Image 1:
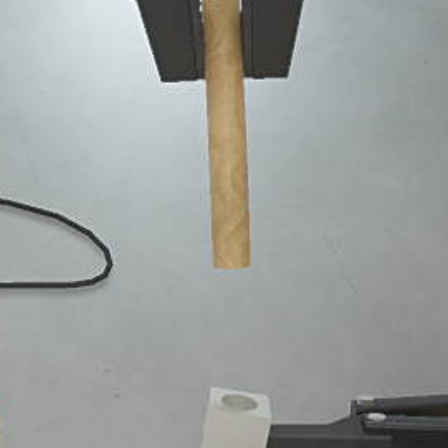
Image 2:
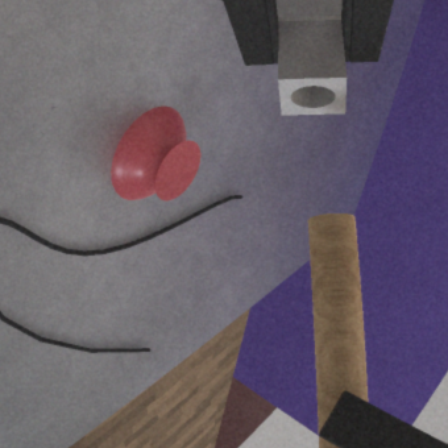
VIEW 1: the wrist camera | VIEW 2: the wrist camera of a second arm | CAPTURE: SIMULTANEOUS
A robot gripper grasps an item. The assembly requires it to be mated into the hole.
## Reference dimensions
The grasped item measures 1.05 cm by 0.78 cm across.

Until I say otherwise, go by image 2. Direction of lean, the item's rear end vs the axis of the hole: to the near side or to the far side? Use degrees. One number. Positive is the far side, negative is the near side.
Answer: 11

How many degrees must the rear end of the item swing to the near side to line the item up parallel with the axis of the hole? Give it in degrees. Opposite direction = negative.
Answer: 11

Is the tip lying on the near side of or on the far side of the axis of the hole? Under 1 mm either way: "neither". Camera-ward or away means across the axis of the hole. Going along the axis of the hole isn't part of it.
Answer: Far side

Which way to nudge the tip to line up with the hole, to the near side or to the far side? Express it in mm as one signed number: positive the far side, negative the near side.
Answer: -6.8

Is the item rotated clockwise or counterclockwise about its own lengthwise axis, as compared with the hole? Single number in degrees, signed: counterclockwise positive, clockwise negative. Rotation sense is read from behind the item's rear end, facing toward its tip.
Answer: 0

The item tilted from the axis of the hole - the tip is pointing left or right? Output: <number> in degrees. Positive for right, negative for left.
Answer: -3

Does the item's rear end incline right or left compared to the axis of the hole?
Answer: Right

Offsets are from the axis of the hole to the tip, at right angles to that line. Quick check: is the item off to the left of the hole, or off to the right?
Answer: It's off to the right.

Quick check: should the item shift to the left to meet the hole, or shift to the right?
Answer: It should shift to the left.

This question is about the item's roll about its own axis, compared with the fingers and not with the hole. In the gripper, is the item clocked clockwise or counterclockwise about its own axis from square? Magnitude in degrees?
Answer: 0 degrees
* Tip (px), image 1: (231, 264)
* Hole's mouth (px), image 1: (239, 402)
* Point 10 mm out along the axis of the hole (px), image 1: (247, 358)
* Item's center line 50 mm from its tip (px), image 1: (221, 19)
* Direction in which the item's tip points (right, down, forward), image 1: [0.05, 0.98, 0.17]
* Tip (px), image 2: (331, 219)
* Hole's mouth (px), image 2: (313, 97)
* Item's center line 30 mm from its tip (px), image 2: (340, 355)
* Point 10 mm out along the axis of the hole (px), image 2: (314, 129)
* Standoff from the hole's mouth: 29.7 mm
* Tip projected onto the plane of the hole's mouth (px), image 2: (326, 114)
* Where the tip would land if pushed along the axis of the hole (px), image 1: (208, 401)

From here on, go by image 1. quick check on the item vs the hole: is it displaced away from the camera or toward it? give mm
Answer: toward the camera, 3.7 mm

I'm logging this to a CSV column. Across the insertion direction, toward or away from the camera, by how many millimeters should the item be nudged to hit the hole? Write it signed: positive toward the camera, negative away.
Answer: -3.7
